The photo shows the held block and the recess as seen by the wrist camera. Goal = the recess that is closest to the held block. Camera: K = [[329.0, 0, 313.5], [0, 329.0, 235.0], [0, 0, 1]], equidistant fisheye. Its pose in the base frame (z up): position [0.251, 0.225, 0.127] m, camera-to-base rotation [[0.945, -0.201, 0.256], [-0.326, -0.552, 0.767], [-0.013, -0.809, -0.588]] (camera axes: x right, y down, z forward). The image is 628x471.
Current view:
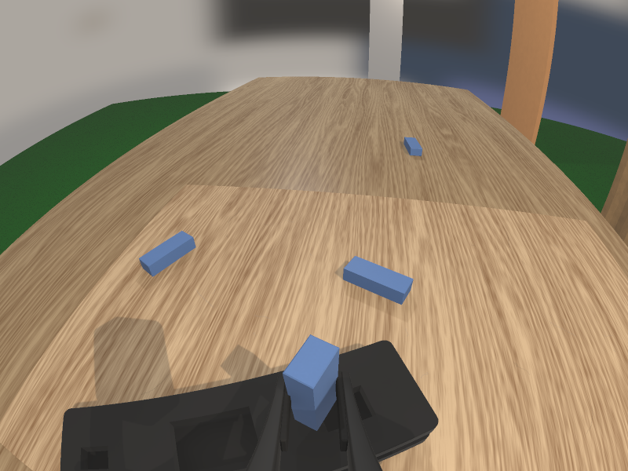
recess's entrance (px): (345, 408)
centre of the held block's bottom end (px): (315, 410)
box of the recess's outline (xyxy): [315, 385, 376, 432]
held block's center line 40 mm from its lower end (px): (311, 364)
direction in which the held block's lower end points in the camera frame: [0.03, 0.77, 0.64]
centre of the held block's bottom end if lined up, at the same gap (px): (346, 401)
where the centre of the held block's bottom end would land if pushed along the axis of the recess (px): (315, 416)
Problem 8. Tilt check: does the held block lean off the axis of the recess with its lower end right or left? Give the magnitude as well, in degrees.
right, 1 degree
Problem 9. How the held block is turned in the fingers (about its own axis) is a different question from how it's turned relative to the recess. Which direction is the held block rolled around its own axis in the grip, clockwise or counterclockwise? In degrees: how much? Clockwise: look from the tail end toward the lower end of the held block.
clockwise, 30 degrees
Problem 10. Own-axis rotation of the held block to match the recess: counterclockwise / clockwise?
clockwise
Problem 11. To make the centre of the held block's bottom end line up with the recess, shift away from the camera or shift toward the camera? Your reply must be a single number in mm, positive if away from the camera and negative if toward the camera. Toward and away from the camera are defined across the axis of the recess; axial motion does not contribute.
+5
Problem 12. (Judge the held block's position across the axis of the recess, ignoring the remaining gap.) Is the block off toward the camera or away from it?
toward
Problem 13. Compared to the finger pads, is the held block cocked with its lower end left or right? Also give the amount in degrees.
right, 2 degrees
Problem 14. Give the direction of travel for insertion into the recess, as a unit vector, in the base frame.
[0.00, 0.00, -1.00]
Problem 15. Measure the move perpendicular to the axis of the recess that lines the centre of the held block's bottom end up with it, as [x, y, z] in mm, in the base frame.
[12.8, -0.5, 0.0]
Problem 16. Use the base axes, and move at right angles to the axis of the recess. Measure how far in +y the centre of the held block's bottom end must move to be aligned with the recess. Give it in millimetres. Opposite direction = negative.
-1
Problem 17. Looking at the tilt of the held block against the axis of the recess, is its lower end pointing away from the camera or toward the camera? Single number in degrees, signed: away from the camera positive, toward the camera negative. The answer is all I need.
+4
